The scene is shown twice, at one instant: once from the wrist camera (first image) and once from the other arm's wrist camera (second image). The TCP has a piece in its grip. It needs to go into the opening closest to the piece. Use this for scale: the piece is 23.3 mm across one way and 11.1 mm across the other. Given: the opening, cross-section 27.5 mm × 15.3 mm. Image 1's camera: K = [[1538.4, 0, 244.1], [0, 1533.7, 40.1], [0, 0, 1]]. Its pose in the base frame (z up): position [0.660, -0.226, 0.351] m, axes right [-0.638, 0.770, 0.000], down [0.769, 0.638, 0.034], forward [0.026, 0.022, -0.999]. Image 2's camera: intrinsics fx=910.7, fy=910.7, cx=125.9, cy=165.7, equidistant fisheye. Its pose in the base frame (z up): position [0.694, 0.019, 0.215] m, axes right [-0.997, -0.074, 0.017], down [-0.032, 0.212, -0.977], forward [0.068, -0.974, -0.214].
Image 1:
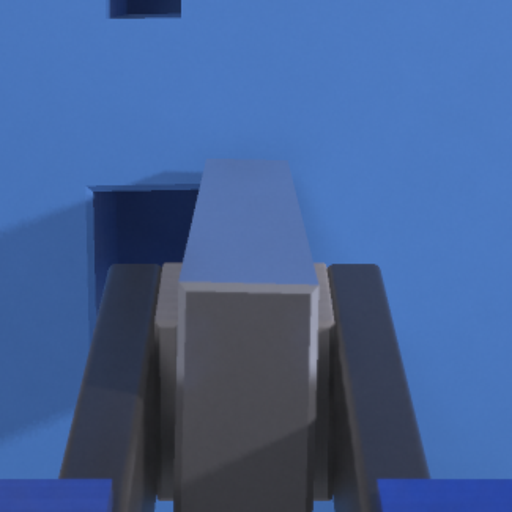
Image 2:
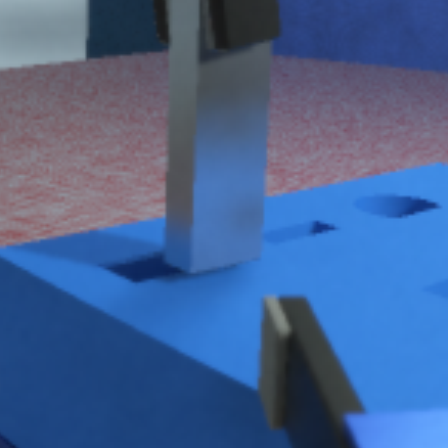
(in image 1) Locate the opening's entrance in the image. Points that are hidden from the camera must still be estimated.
(149, 289)
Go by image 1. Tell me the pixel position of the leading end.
(244, 243)
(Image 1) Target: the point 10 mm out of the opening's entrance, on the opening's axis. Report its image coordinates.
(145, 304)
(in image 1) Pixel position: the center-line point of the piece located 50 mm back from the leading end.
(245, 322)
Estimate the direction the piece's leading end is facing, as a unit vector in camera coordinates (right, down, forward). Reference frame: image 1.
[0.00, -0.03, 1.00]
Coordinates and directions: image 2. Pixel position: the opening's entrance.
(160, 263)
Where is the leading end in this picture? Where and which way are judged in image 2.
(213, 262)
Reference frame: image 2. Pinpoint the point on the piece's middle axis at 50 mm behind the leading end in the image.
(220, 67)
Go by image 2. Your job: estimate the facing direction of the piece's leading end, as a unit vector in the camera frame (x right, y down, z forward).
[-0.02, 0.98, 0.21]
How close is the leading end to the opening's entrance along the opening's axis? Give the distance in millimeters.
2.8 mm
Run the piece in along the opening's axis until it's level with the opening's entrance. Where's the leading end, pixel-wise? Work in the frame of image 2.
(212, 272)
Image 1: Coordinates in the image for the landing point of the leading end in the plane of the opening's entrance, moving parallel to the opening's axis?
(244, 240)
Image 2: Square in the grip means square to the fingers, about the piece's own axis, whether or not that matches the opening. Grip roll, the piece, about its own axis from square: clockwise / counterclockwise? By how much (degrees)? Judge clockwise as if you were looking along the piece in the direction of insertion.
clockwise, 1°
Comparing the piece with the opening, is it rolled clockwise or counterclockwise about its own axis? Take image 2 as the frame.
clockwise
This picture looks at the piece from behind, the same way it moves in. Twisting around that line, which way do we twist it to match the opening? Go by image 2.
Counterclockwise.
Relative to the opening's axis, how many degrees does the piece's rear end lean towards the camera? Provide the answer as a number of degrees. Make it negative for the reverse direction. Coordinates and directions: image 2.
0
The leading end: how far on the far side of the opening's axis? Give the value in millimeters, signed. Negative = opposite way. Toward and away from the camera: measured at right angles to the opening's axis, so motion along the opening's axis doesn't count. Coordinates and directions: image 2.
-5.7
